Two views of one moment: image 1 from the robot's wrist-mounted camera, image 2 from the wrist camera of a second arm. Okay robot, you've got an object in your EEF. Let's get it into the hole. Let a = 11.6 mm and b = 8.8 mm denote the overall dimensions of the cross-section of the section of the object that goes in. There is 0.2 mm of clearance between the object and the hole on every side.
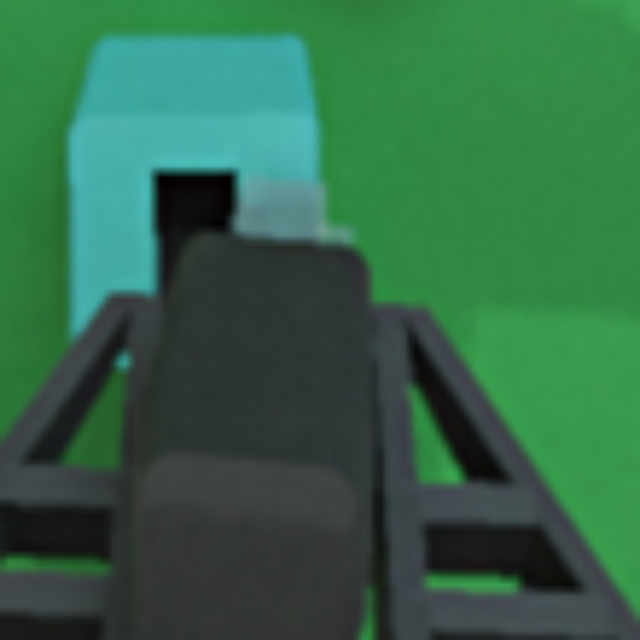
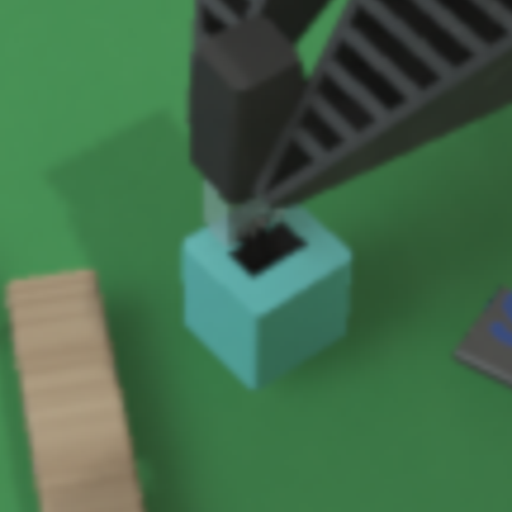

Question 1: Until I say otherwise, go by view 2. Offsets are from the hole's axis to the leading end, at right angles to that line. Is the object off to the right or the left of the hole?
It's off to the left.
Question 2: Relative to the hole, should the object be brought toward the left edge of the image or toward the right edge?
It should be brought toward the right edge.
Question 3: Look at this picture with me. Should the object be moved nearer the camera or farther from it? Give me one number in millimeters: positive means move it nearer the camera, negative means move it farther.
+6 mm
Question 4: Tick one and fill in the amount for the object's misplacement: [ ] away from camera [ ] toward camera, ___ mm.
Away from camera, 6 mm
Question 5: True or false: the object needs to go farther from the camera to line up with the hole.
False
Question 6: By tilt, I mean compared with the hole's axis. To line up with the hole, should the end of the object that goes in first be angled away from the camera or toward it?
toward
